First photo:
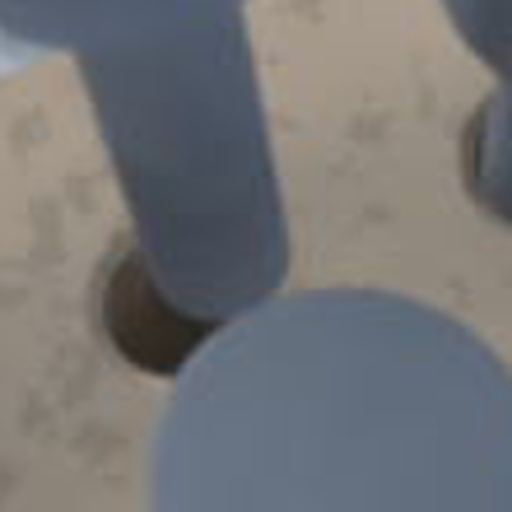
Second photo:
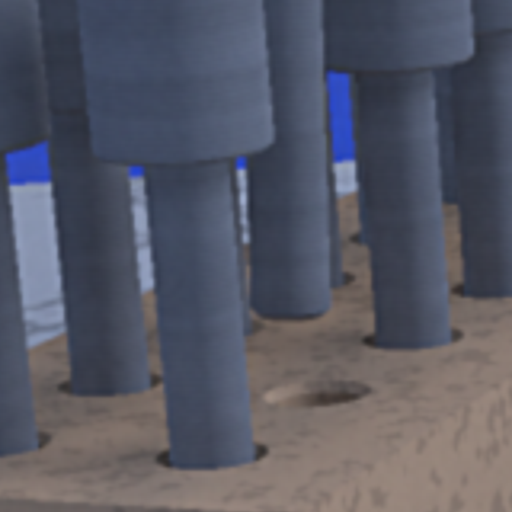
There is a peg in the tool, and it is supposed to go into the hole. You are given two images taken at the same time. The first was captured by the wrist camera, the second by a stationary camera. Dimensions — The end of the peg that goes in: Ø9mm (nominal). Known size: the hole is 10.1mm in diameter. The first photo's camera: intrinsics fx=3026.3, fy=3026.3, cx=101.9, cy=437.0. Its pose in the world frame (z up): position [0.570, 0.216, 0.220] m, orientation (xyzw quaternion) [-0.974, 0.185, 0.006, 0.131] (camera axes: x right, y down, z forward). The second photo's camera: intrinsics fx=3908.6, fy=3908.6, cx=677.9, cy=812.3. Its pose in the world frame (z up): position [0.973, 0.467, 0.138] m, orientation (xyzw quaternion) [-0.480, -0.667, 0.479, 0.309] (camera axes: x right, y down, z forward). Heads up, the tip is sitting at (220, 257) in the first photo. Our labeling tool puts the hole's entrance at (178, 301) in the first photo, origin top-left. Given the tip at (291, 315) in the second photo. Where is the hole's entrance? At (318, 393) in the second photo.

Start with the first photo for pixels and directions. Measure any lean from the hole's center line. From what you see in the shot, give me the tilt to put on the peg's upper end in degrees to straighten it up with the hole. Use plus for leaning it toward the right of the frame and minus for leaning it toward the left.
4°

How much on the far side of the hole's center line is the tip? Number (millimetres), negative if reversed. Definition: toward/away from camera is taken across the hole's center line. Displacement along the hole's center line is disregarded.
-0.4

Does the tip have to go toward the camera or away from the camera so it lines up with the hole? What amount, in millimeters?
away, 0.4 mm
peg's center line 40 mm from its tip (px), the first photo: (151, 7)
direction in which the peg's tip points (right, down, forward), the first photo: [0.12, 0.25, 0.96]
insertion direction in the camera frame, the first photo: [0.06, 0.25, 0.97]
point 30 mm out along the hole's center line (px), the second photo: (296, 129)
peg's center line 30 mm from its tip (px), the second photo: (281, 44)
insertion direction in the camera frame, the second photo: [0.05, 0.94, 0.35]
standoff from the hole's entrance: 9.6 mm
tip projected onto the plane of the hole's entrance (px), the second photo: (298, 399)
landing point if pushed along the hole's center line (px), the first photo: (223, 302)
